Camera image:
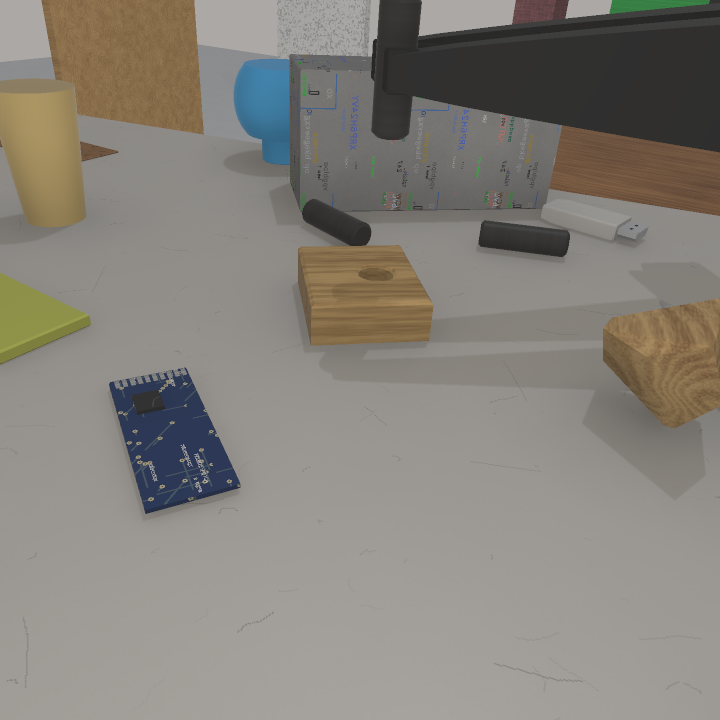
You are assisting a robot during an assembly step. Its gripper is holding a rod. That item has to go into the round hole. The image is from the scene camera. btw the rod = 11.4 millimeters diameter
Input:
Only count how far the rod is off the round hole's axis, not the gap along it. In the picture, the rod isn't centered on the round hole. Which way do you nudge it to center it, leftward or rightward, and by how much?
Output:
Leftward, 1 mm

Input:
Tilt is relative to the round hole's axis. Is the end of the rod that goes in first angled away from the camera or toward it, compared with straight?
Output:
away

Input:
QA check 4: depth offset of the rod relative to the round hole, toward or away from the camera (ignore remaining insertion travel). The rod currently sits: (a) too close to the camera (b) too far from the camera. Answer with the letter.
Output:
a

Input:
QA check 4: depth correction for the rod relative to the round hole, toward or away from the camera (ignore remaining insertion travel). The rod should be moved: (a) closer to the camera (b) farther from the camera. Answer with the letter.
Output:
b
